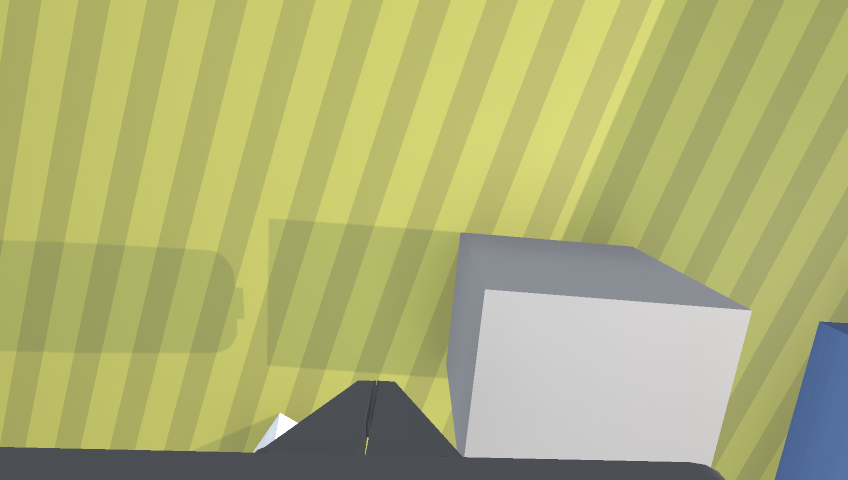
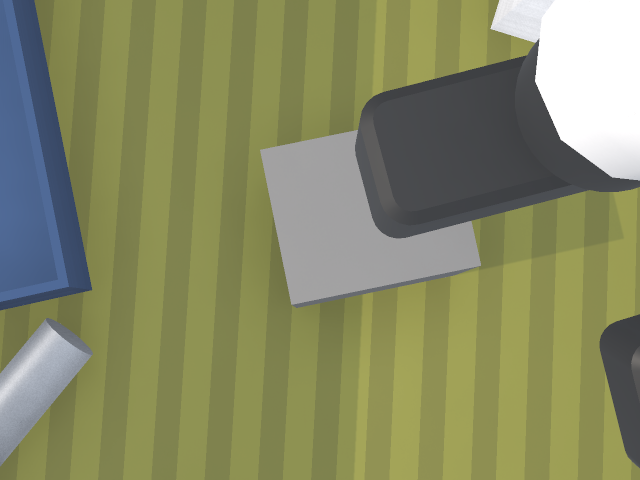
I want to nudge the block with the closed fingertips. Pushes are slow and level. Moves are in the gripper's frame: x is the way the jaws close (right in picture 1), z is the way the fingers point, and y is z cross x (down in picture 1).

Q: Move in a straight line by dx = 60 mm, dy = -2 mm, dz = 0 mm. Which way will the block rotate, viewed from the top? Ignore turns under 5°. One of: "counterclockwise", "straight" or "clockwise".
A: straight

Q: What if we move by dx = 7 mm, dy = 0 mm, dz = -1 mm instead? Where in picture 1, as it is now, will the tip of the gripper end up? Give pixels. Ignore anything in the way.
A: (397, 390)

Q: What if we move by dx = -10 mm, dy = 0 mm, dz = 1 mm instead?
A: (343, 384)

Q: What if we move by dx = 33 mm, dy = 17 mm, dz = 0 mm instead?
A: (478, 436)

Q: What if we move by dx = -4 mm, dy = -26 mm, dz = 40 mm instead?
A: (375, 269)

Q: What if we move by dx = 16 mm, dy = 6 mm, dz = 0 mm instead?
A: (428, 405)
